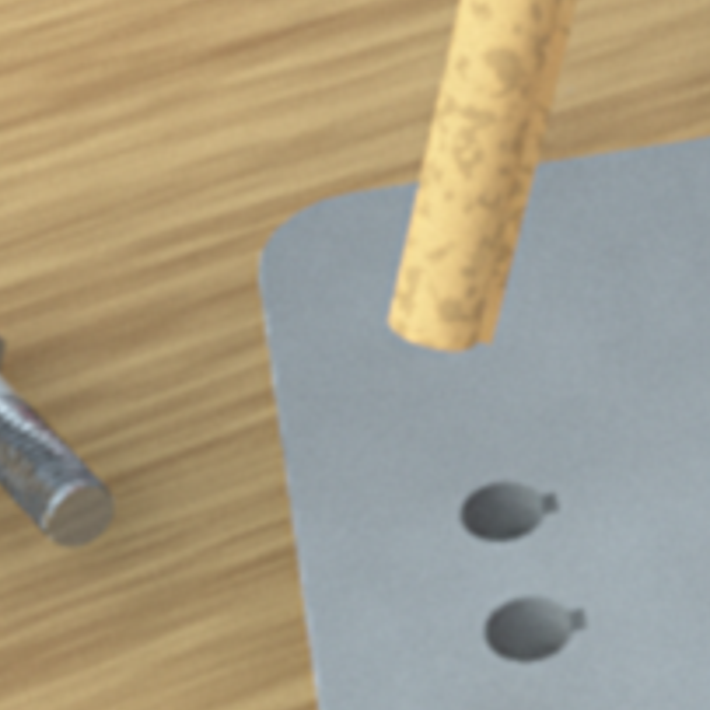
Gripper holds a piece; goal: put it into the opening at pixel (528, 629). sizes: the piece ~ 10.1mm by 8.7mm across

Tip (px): (433, 330)
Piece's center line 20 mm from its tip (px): (478, 137)
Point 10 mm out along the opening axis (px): (518, 562)
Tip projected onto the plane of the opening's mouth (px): (473, 552)
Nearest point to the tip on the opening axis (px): (493, 408)
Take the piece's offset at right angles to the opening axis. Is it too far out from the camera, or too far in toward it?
Too far out from the camera, 12.6 mm.
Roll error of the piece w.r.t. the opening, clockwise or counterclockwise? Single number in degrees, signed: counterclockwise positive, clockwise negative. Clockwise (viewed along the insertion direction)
3
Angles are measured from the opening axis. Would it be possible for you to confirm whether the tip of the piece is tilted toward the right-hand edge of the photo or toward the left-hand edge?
It is tilted toward the left-hand edge.
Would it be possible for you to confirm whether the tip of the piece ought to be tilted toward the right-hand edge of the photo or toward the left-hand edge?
It ought to be tilted toward the right-hand edge.
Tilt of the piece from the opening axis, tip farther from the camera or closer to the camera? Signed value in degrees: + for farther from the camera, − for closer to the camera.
-16
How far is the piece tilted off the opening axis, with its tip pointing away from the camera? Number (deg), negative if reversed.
-16
